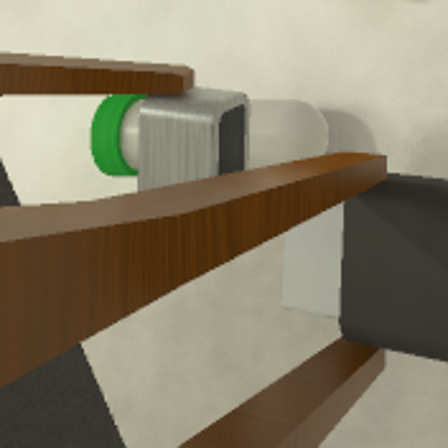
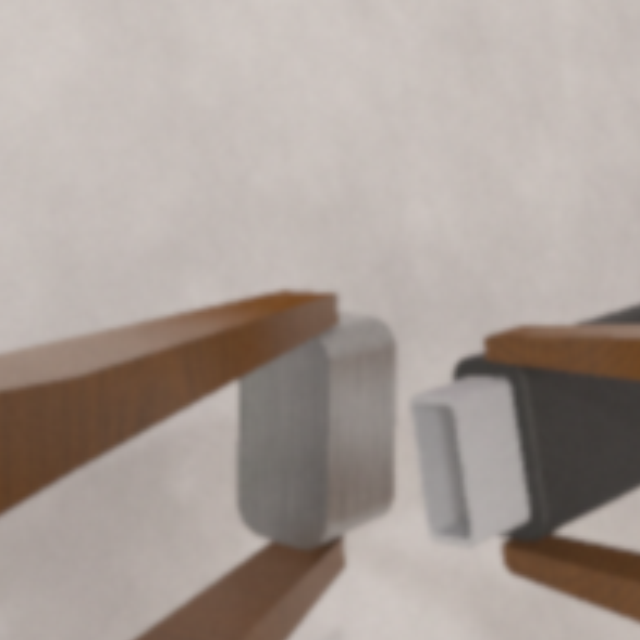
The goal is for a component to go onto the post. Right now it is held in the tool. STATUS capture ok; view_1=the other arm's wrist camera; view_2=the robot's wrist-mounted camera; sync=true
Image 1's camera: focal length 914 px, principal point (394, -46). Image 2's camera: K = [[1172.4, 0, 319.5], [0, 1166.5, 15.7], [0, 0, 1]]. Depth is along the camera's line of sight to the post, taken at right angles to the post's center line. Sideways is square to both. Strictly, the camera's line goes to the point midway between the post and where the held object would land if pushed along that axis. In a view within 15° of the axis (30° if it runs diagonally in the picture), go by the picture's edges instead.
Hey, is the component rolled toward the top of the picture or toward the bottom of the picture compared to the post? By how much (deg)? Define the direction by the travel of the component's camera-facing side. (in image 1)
9° down

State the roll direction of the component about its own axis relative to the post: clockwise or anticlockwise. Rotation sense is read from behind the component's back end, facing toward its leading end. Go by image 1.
clockwise

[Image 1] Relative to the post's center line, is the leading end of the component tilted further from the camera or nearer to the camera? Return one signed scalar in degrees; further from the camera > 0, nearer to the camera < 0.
+10

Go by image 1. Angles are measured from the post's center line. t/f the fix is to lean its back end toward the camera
false

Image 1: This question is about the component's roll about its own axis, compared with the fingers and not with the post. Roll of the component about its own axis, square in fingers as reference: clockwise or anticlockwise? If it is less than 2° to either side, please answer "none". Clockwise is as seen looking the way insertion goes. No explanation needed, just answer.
none

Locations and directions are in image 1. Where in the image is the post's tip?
(298, 243)

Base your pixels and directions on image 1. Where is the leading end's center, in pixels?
(231, 167)

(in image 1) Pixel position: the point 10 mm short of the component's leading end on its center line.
(186, 160)

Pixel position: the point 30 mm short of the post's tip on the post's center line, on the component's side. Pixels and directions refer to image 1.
(171, 222)

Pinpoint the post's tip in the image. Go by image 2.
(441, 470)

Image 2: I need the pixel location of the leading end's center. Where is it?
(351, 412)

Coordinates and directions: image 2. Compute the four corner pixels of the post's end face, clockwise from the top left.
(408, 394), (454, 396), (476, 549), (428, 541)

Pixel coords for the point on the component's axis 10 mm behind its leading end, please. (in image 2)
(309, 425)

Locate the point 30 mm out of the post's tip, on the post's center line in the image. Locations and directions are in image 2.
(295, 528)

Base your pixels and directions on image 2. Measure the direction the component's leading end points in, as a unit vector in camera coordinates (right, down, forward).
[0.61, 0.08, 0.79]

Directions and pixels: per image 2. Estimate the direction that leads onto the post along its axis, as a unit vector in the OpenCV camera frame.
[0.72, 0.00, 0.69]

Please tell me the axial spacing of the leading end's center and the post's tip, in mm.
16.5

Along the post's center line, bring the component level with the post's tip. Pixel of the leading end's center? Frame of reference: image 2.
(427, 387)

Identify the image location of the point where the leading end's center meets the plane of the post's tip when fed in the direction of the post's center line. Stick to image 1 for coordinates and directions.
(303, 175)
